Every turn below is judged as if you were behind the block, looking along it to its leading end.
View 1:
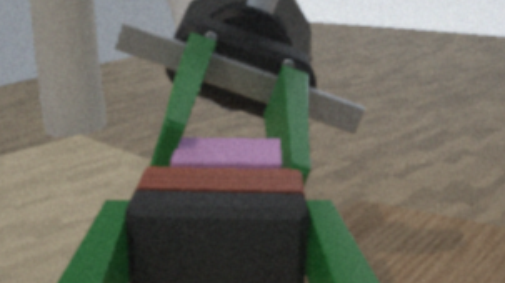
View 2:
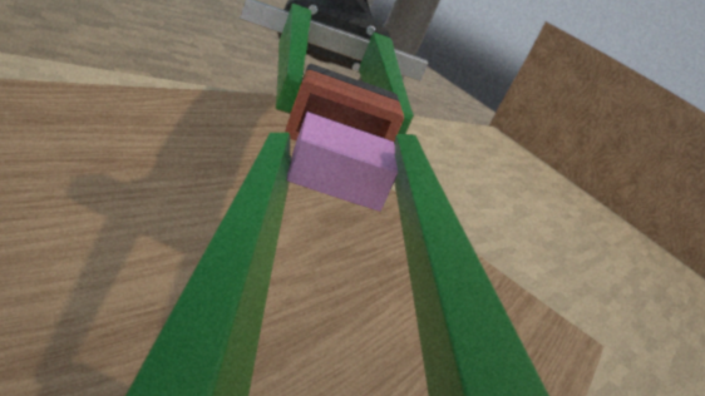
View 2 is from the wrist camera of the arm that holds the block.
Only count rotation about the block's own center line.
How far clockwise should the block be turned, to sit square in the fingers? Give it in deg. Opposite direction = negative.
-19
